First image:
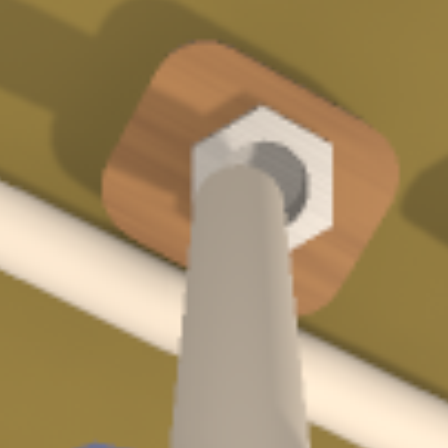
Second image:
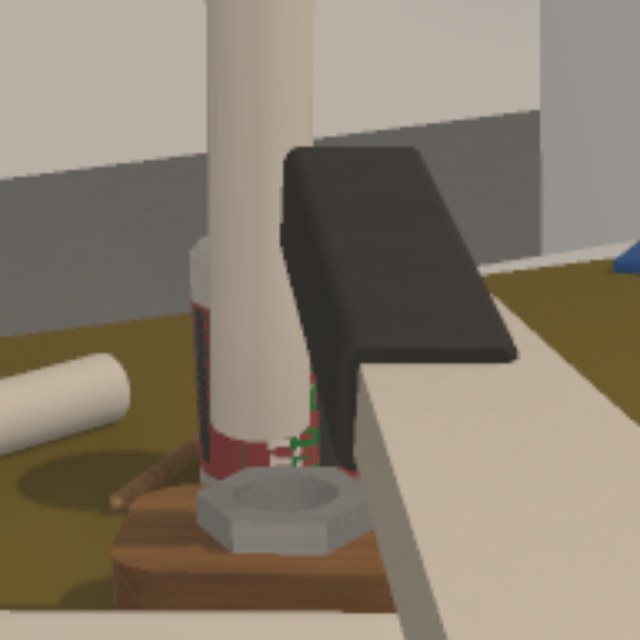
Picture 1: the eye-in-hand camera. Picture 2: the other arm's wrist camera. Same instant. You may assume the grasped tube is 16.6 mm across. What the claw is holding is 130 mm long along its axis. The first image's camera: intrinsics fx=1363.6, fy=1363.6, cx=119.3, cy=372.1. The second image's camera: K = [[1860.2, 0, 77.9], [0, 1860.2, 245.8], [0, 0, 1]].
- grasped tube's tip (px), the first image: (238, 209)
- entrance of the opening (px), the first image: (262, 187)
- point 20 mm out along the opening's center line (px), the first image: (267, 202)
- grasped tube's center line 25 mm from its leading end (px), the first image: (238, 253)
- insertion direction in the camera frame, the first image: [0.06, -0.26, 0.96]
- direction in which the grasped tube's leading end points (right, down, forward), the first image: [0.08, -0.41, 0.91]
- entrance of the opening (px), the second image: (285, 493)
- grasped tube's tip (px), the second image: (260, 419)
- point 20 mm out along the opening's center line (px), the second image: (281, 380)
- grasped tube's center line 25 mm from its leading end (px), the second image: (260, 280)
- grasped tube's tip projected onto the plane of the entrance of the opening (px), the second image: (263, 501)
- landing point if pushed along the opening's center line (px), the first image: (236, 198)
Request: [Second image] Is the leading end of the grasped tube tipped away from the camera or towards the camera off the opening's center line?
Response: away
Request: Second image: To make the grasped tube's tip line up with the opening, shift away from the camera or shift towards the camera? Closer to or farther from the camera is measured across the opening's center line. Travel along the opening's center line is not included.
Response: away
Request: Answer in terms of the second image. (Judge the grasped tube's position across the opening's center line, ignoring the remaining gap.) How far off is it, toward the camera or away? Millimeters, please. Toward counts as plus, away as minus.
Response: +3.7 mm
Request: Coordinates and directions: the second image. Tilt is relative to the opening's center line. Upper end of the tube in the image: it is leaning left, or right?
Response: right
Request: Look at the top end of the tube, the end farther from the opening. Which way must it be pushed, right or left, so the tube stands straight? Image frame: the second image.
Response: Left
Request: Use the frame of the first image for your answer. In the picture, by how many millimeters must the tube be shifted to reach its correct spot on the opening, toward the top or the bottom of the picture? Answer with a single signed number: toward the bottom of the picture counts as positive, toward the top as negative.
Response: -2.0 mm
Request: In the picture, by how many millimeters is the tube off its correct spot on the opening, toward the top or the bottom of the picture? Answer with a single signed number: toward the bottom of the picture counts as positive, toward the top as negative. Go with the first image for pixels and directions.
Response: +2.0 mm
